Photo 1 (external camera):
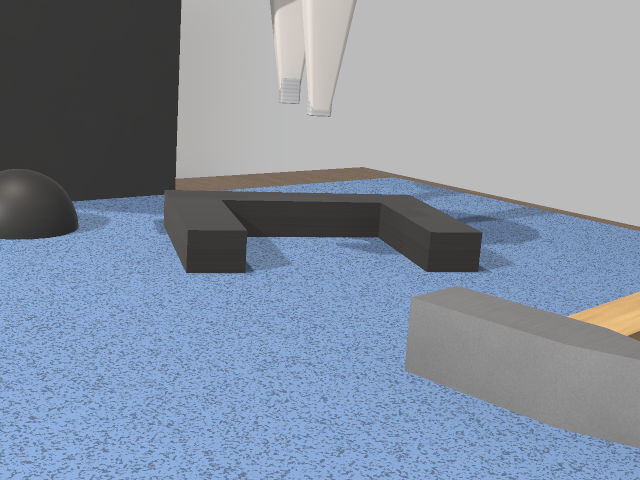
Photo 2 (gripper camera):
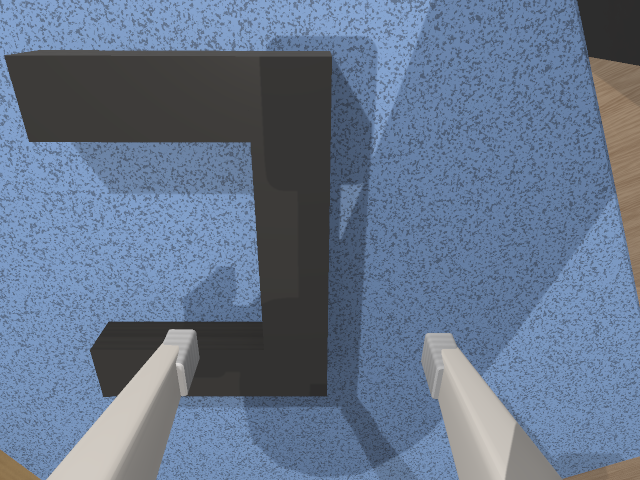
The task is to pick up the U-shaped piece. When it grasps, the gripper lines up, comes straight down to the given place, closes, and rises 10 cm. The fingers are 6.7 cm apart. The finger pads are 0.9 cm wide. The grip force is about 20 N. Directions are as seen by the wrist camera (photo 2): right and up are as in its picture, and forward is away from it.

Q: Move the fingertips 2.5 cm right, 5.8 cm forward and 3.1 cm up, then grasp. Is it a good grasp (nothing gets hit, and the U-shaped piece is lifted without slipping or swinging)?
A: No

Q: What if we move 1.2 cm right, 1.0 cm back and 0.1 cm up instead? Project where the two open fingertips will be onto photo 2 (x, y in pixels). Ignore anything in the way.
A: (231, 348) and (473, 351)

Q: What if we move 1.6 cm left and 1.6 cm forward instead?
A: (161, 333) and (362, 336)

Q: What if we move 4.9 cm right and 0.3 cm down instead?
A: (362, 354) and (585, 357)

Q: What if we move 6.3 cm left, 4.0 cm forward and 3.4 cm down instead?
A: (62, 409) and (236, 411)

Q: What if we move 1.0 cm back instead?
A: (188, 353) and (431, 356)

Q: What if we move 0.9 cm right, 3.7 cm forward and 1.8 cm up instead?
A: (247, 275) and (423, 278)

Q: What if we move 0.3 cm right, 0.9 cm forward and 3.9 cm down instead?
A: (217, 461) and (427, 463)
